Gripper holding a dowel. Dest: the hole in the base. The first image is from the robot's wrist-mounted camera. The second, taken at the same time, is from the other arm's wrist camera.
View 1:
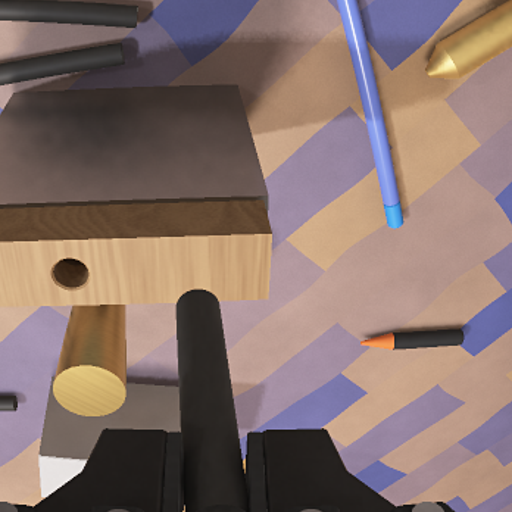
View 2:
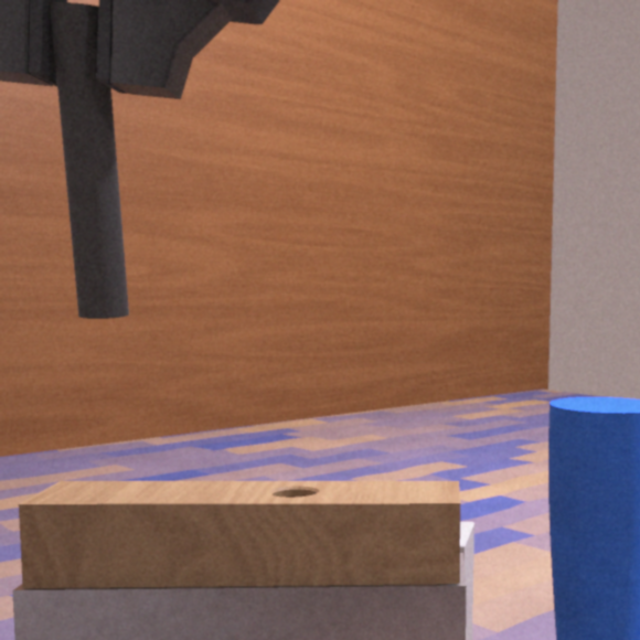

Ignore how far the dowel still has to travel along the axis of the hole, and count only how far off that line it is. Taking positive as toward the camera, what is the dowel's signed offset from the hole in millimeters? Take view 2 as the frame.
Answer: +10.5 mm
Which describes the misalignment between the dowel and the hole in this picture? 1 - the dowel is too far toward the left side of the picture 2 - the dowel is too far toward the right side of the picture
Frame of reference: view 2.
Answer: 1
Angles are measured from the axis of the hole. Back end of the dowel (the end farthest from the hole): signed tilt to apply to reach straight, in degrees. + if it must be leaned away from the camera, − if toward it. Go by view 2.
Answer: 6°
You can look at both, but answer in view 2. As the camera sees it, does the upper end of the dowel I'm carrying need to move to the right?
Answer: Yes
